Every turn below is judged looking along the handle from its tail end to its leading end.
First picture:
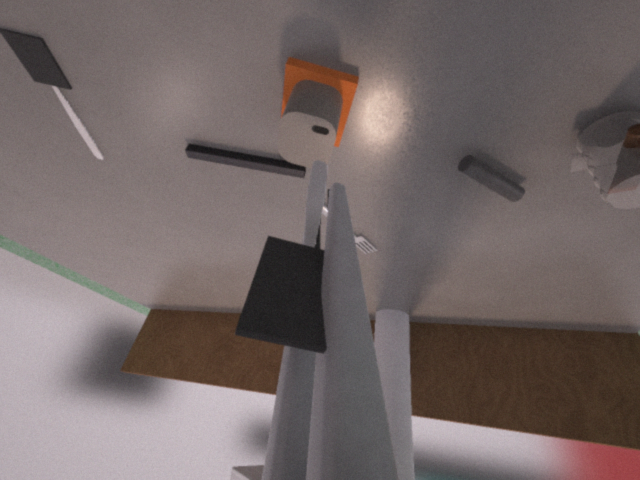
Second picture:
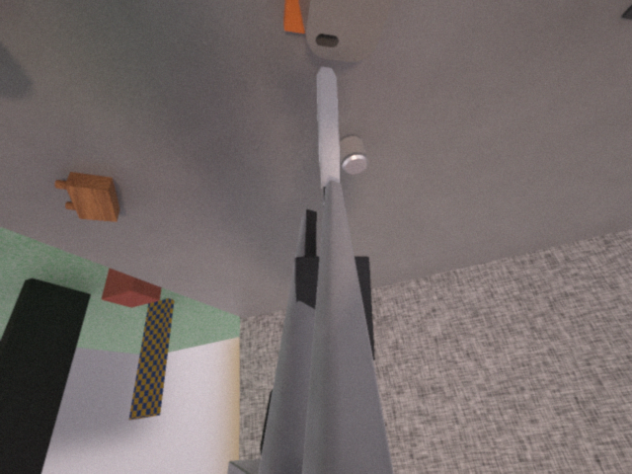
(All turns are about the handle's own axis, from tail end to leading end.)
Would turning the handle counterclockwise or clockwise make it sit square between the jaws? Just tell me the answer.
clockwise
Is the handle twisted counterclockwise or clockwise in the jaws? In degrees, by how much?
counterclockwise, 12°
